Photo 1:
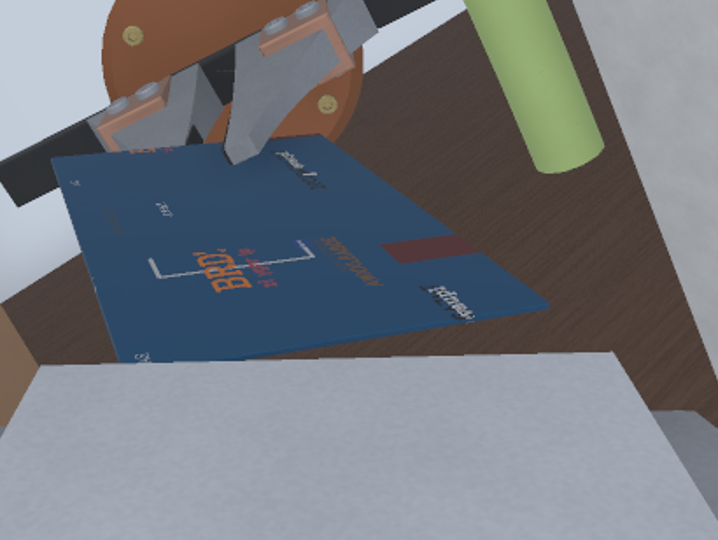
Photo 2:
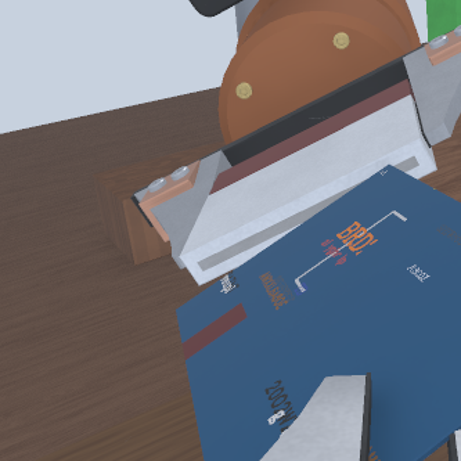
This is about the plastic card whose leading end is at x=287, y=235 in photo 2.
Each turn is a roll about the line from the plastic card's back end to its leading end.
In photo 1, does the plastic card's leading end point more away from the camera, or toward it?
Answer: Toward

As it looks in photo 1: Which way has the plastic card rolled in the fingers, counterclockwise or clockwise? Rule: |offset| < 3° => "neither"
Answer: Clockwise

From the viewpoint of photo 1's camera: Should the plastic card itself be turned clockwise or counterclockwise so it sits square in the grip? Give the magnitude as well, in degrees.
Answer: Counterclockwise, 29°
